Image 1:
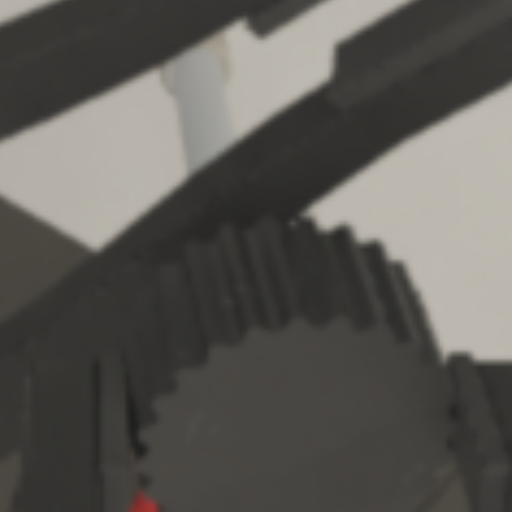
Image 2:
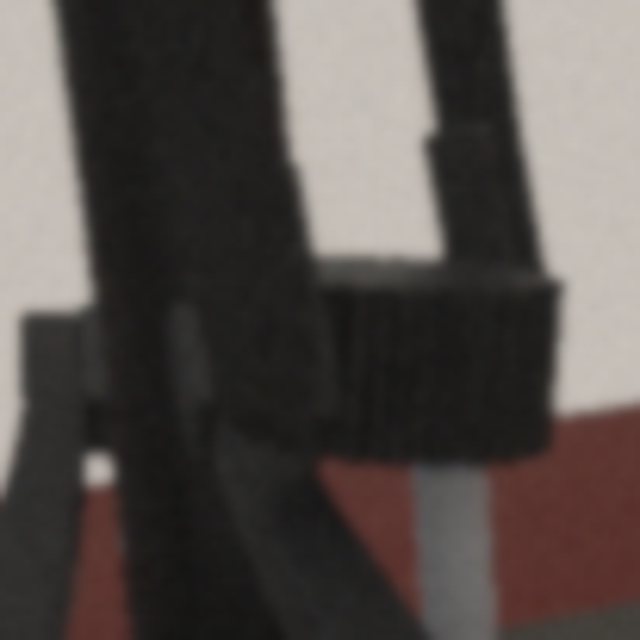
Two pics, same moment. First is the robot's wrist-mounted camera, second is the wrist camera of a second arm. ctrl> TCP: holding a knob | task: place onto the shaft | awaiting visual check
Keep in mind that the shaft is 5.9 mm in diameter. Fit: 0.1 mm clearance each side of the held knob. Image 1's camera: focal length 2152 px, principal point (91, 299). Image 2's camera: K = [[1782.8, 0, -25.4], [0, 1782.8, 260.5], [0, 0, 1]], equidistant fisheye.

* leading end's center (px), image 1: (270, 341)
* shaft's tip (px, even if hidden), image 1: (257, 385)
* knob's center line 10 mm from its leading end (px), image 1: (291, 417)
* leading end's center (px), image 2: (392, 435)
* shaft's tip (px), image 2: (449, 464)
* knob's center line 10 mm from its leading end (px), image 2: (399, 315)
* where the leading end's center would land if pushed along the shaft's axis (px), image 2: (393, 460)
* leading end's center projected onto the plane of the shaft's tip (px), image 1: (267, 329)
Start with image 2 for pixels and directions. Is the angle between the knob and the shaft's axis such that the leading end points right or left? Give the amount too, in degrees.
left, 8°
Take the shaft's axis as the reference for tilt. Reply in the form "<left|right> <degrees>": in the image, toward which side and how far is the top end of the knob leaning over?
right 8
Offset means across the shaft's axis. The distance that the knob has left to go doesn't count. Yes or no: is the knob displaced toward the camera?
No
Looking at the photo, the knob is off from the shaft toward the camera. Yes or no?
No
